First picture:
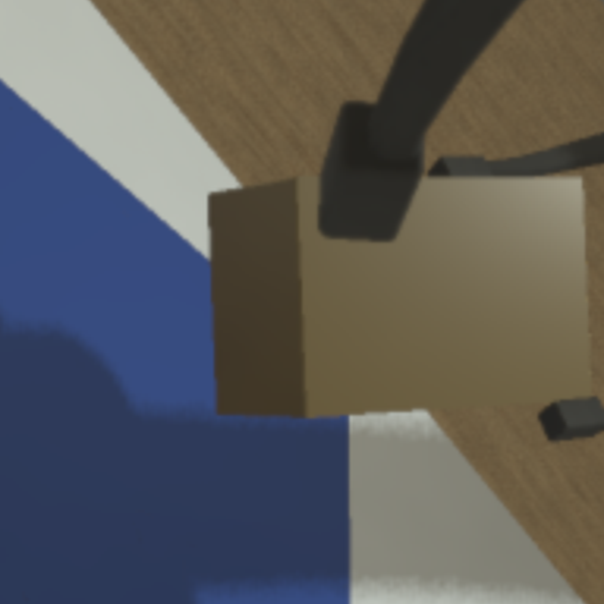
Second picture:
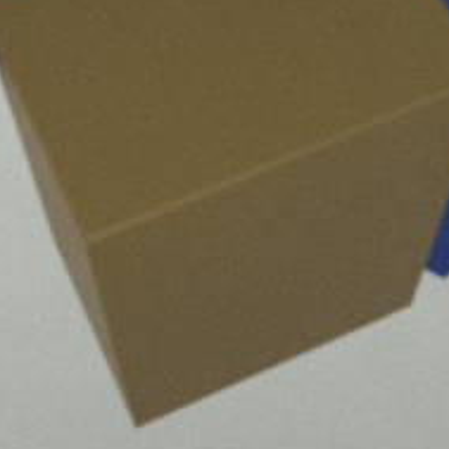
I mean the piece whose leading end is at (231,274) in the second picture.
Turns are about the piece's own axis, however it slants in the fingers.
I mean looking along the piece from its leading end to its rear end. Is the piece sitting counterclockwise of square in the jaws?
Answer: No

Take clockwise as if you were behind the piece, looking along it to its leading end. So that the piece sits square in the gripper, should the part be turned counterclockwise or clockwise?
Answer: Clockwise

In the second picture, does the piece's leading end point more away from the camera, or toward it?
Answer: Away
